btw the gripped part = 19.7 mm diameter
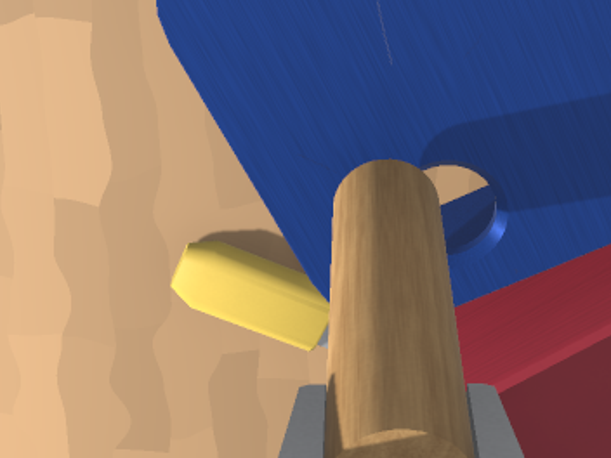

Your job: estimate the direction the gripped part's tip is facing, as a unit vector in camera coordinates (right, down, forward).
[0.01, -0.53, 0.85]
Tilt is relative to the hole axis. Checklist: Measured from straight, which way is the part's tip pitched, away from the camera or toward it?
The tip is pitched 1.7° away from the camera.
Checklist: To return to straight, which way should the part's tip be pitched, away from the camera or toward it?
The tip should be pitched 1.7° toward the camera.
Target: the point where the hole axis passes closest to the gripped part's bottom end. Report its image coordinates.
[450, 239]
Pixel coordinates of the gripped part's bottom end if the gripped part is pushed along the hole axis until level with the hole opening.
[384, 185]
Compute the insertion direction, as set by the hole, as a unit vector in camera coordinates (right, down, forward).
[0.00, -0.55, 0.83]
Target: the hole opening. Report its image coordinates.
[446, 216]
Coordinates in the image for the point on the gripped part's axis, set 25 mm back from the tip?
[389, 274]
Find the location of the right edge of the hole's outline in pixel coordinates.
[497, 210]
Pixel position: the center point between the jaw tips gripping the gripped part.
[396, 398]
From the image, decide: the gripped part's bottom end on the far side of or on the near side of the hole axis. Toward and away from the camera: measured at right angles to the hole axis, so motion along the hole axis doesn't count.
near side
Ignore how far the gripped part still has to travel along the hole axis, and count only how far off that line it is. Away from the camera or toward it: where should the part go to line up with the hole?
Away from it
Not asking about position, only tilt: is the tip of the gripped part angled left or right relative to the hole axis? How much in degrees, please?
0.5° right
